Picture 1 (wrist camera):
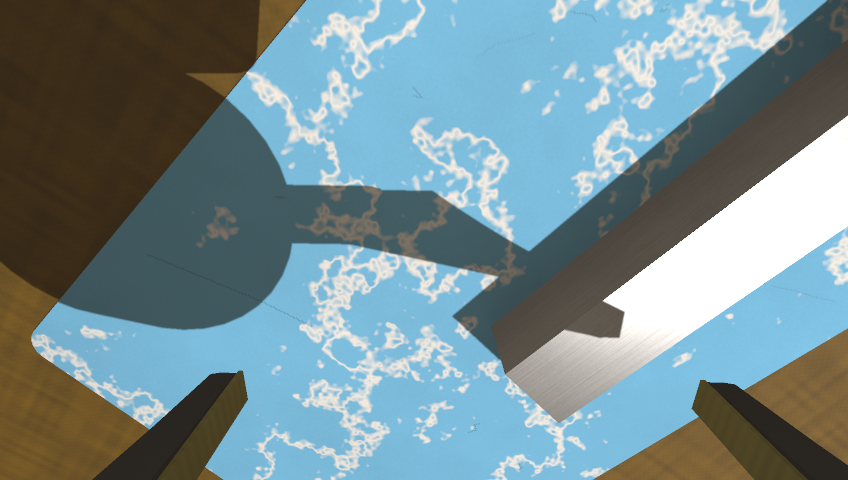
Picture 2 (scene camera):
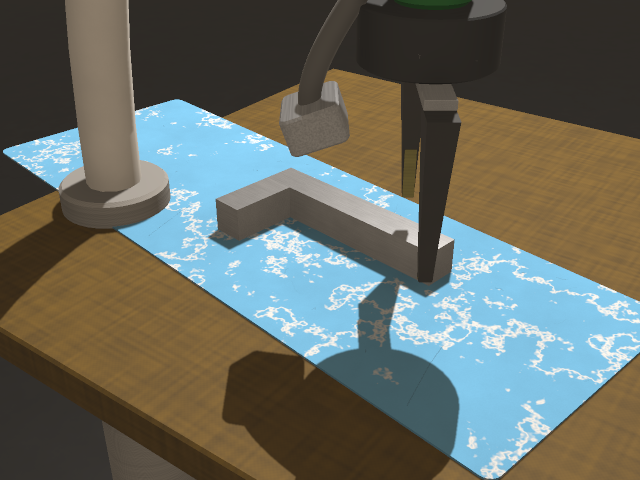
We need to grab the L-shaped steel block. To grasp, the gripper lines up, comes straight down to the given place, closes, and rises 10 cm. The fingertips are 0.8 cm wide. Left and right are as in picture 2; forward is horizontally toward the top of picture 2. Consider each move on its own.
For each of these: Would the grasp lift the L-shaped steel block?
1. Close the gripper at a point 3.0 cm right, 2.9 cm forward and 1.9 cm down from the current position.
No
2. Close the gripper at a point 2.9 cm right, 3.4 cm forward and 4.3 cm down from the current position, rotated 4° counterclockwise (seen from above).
No
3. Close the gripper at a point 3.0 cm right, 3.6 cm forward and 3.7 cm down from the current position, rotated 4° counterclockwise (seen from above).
No
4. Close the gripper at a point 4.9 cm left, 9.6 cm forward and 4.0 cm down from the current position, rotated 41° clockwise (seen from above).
Yes
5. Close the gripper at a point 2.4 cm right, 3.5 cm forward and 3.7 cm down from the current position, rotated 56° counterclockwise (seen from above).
No
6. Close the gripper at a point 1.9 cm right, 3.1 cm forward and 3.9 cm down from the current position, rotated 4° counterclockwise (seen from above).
No
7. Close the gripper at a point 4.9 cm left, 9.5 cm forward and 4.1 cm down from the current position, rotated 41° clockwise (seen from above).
Yes
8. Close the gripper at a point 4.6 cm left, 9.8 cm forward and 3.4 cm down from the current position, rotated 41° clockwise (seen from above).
Yes
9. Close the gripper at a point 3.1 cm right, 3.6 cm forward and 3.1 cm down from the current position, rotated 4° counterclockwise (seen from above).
No
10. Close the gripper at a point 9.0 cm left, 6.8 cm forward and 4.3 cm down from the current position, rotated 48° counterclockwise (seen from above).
No
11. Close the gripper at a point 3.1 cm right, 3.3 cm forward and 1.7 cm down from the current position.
No
